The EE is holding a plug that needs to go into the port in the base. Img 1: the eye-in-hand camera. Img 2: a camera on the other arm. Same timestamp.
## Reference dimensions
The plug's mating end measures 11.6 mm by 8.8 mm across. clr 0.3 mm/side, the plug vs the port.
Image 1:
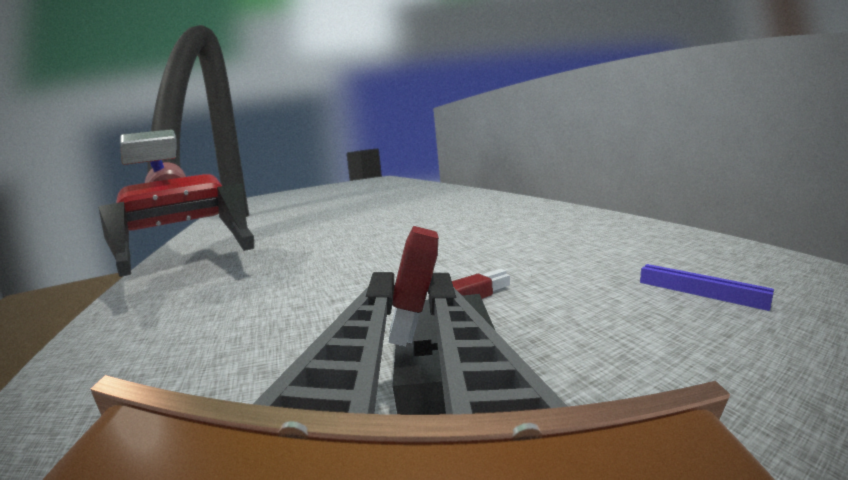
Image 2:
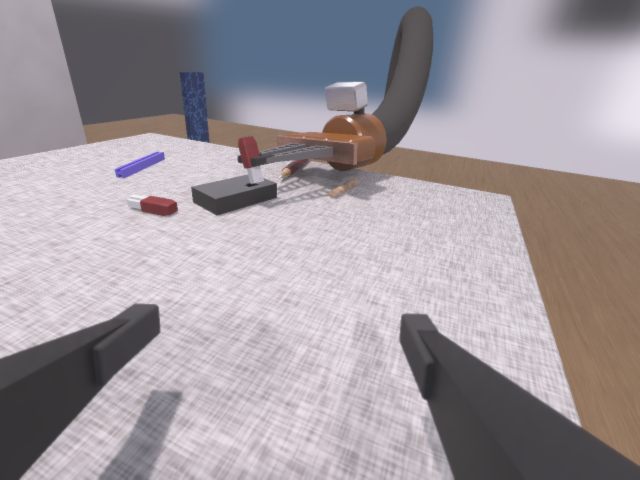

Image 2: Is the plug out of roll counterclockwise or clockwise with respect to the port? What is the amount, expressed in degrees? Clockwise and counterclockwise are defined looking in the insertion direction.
0°
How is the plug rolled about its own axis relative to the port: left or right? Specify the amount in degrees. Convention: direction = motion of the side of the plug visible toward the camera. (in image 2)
0°
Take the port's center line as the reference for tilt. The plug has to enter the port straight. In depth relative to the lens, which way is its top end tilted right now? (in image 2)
Away from the lens
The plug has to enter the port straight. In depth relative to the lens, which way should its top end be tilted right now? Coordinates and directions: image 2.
Toward the lens
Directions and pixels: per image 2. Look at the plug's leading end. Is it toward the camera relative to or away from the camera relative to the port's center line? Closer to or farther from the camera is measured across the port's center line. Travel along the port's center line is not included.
toward
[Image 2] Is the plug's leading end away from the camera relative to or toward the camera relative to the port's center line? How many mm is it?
7.4 mm toward
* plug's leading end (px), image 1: (397, 337)
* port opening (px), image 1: (422, 347)
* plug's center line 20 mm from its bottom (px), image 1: (409, 290)
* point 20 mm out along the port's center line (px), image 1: (417, 300)
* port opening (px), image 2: (251, 184)
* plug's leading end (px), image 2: (257, 182)
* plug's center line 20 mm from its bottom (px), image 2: (251, 161)
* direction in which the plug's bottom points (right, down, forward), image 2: [0.21, 0.94, 0.26]
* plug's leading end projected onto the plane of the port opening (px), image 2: (257, 187)
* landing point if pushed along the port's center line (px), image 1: (399, 349)
